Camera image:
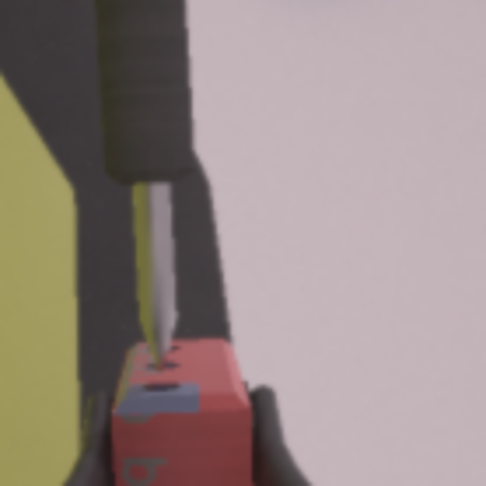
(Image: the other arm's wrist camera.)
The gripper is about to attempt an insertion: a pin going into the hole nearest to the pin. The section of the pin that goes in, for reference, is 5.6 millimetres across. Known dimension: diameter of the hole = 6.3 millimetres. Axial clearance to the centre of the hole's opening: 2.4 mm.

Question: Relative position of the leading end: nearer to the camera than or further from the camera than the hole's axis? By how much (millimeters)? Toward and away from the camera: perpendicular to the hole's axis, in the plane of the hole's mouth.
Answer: Can't tell exactly from this view: probably between 8 mm nearer and 3 mm further. A closer look or another angle would help.
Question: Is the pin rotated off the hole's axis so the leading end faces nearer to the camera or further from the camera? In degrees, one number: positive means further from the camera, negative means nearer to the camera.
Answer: 0
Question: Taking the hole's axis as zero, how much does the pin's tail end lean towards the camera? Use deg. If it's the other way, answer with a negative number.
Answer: 0
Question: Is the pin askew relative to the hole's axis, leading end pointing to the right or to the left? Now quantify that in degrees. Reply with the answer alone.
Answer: 0°
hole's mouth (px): (160, 386)
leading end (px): (160, 371)
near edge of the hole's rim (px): (160, 391)
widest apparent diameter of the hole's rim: 40 px
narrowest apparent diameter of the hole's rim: 9 px
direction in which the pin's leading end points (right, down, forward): [0.06, 0.98, 0.20]
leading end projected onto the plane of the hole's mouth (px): (161, 386)
